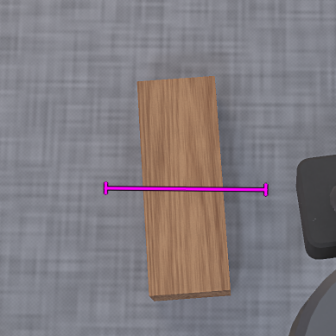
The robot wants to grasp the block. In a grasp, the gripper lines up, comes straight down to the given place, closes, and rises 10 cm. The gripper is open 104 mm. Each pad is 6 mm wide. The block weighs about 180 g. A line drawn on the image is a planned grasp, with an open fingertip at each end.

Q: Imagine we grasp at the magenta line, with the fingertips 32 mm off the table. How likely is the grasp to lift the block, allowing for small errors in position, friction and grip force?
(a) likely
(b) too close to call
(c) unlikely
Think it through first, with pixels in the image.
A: Open fingertips: (105, 188) and (265, 189)
Way in: clear.
The fingers overlap it by 10 mm from their tips.
Width at the pads: 50 mm
Once gripped, the pads press on it about 5° from head-on.
Weight: about 180 g
Center of mass: (184, 189), 2 mm horizontally from the middle of where it's gripped
The pads can hold that.
Answer: a
